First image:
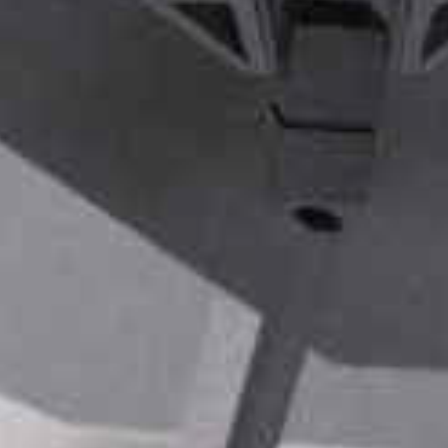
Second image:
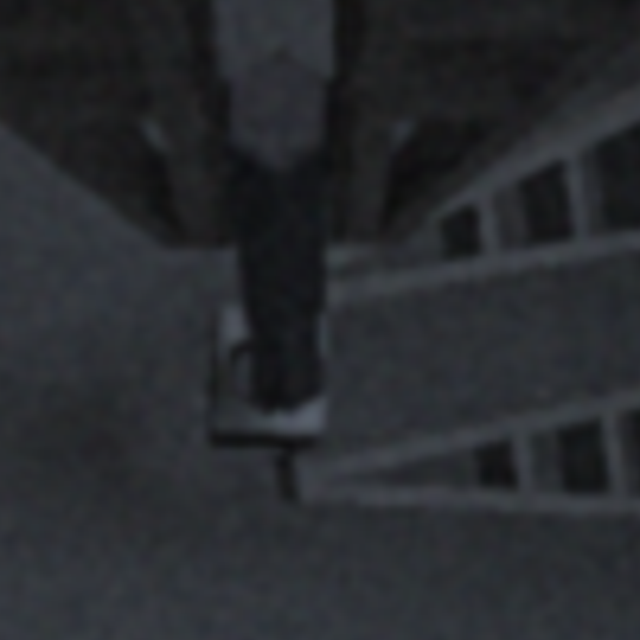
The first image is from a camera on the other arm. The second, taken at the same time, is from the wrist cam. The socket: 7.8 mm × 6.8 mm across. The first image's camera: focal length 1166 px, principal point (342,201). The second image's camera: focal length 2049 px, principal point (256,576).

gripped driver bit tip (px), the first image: (319,217)
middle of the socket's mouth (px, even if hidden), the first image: (312,189)
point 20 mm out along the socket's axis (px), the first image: (294,327)
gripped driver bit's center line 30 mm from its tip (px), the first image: (263,407)
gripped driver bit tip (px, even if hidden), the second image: (287,378)
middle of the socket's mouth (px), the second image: (270,370)
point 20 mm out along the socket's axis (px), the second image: (282,347)
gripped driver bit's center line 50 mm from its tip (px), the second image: (281,216)
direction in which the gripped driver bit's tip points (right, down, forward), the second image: [0.02, 0.13, 0.99]
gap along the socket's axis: 3.2 mm
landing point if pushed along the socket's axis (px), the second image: (285,381)
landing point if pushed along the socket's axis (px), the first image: (322,194)

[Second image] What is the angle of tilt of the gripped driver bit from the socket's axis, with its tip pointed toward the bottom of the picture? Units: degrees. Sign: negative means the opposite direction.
7

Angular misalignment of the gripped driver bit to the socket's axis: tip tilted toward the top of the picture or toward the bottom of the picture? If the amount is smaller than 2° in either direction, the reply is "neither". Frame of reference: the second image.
down

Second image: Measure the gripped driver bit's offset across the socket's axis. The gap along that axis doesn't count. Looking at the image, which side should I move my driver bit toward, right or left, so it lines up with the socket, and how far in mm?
Left, 1.4 mm

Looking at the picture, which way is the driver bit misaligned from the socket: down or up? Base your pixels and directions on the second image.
Down

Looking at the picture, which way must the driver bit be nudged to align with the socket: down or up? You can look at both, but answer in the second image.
Up

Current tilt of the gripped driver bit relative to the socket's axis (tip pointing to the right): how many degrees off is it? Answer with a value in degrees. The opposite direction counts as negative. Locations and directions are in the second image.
4
